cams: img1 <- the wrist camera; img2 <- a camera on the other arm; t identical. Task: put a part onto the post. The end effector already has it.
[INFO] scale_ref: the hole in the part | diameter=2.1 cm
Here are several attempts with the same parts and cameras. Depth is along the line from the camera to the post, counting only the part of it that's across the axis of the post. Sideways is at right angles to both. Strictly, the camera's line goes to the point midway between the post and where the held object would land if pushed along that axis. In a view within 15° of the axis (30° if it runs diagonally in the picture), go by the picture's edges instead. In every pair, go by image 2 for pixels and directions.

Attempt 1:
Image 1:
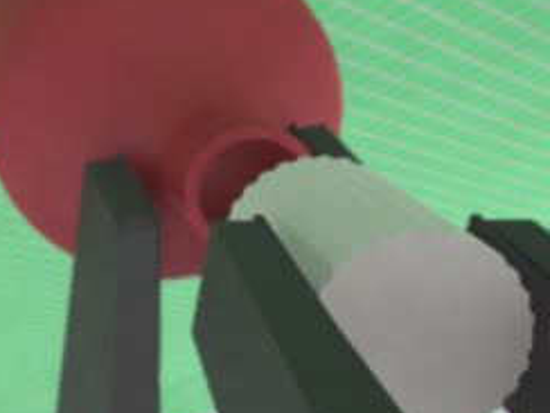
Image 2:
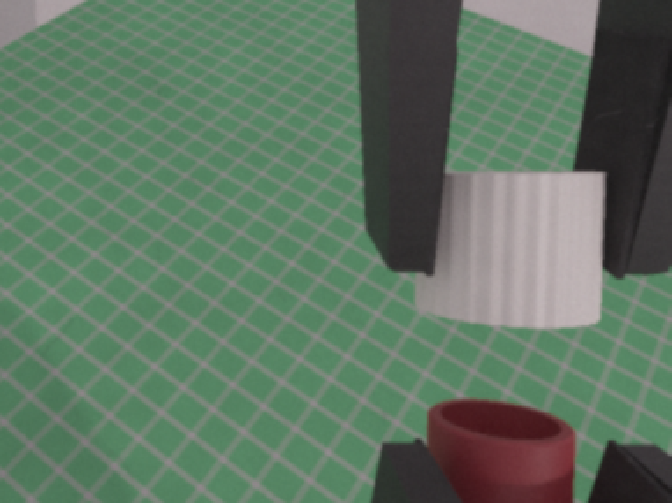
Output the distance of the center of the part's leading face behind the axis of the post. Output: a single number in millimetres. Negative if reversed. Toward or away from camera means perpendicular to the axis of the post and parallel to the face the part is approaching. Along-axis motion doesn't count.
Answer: 0.0

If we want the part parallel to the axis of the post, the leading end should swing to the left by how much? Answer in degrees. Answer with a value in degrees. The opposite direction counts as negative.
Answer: 0

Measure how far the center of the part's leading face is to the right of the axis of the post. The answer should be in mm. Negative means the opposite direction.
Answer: 0.0

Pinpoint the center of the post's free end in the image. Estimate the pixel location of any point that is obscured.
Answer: (498, 419)

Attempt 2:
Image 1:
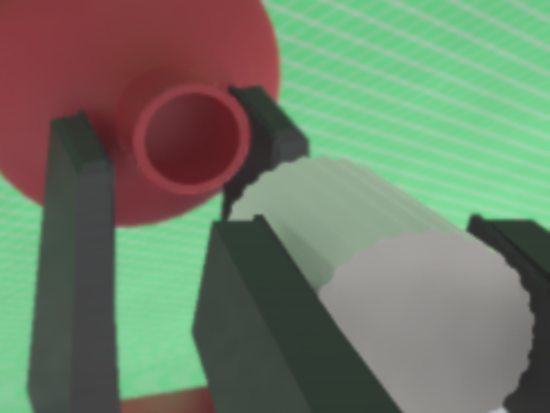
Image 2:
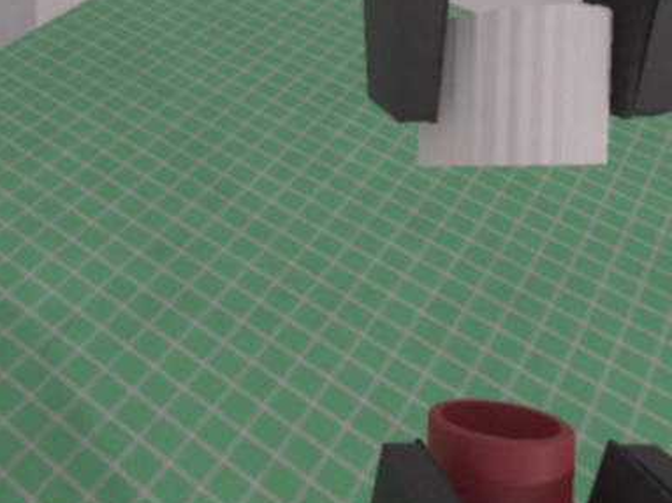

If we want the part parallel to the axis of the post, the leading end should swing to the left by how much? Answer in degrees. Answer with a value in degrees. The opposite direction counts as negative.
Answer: 0

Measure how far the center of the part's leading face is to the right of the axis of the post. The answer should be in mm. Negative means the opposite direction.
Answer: 0.1

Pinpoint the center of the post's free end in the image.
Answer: (498, 419)

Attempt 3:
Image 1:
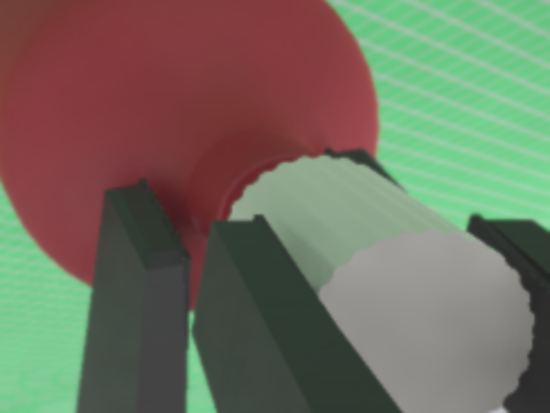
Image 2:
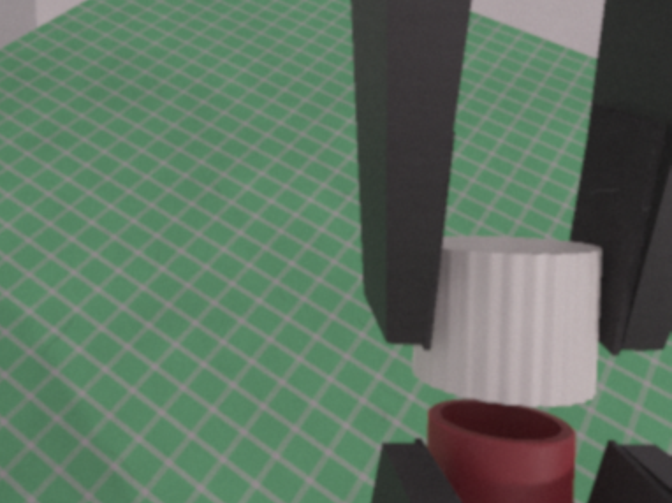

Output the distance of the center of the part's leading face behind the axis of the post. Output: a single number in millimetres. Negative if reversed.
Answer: 0.0

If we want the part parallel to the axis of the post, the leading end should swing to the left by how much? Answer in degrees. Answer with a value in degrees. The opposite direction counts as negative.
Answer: 0

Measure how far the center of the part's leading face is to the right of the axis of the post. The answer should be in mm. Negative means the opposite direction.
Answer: -0.1

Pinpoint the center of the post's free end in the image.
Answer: (498, 419)

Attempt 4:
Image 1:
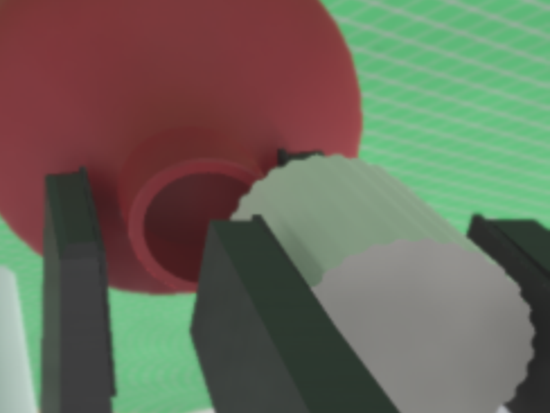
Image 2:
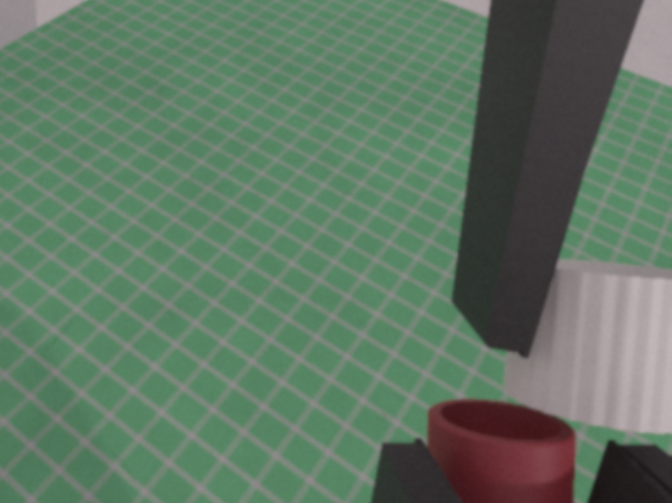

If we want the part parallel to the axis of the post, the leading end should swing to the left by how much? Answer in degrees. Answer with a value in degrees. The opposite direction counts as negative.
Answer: -3

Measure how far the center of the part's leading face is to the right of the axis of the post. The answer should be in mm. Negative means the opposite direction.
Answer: 12.5

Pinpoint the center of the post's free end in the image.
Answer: (498, 419)

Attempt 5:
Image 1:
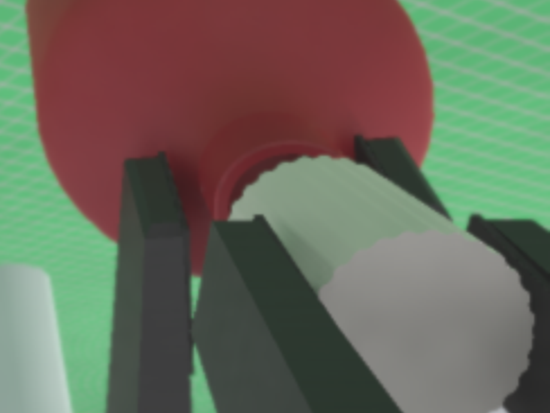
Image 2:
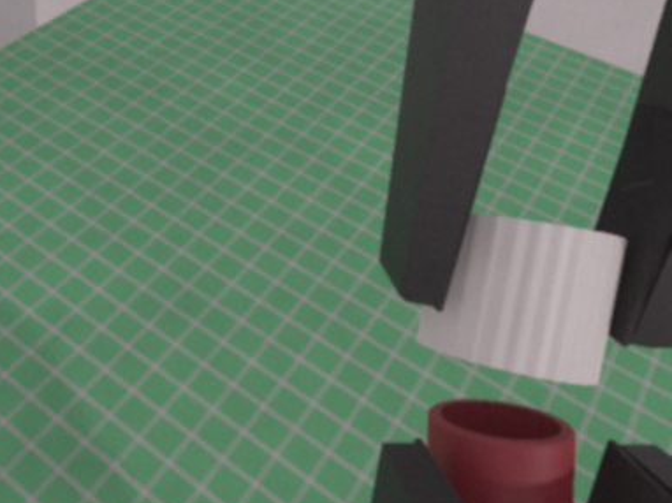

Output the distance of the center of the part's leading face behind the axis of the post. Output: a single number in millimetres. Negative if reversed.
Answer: -0.2

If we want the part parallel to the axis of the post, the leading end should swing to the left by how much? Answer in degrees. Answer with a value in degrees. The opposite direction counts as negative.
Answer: -8

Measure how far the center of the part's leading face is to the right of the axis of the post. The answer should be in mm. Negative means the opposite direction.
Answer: 0.2

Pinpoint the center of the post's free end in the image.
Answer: (498, 419)
